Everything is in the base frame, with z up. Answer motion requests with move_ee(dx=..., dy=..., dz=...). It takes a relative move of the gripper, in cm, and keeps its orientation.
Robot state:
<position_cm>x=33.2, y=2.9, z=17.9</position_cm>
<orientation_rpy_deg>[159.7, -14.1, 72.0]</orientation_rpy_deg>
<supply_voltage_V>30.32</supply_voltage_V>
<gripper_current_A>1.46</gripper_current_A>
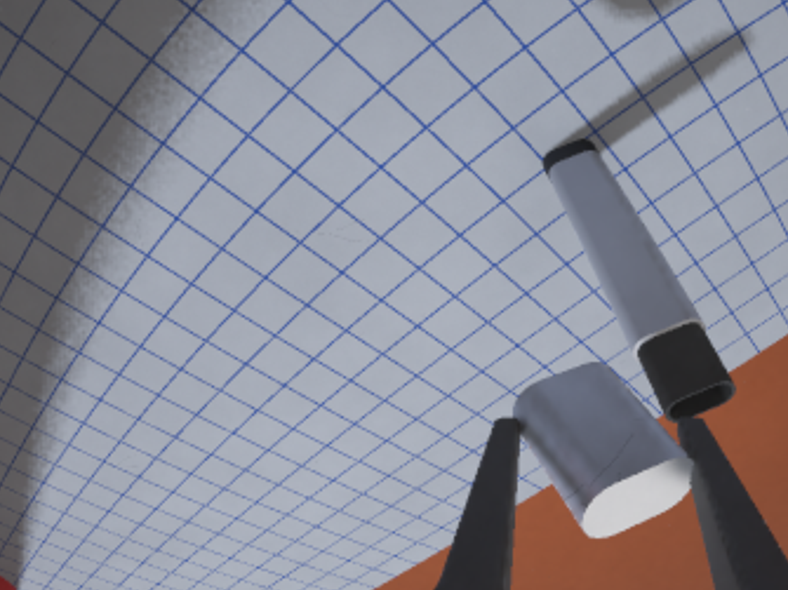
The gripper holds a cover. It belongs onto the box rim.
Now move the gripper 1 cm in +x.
move_ee(dx=1.0, dy=0.0, dz=0.0)
